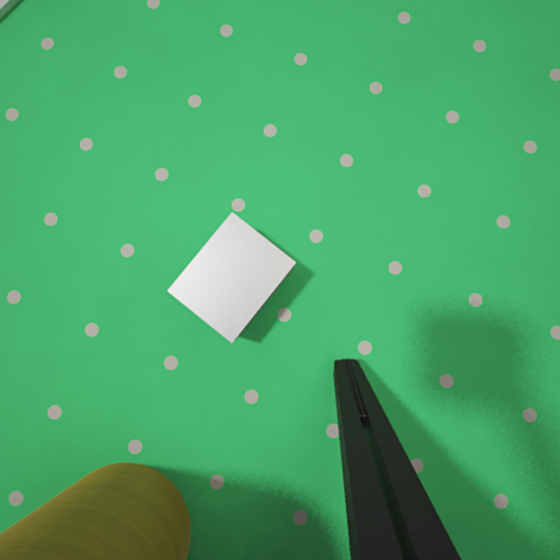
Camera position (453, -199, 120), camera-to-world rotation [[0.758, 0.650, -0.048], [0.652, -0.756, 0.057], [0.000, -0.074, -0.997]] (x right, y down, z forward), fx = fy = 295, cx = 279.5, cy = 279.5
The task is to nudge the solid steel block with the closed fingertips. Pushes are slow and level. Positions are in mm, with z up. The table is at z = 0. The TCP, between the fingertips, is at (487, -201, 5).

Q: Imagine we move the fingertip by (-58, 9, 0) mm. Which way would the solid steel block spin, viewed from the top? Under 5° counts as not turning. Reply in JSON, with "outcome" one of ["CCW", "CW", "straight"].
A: {"outcome": "CCW"}

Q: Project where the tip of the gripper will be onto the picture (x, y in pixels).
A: (246, 248)
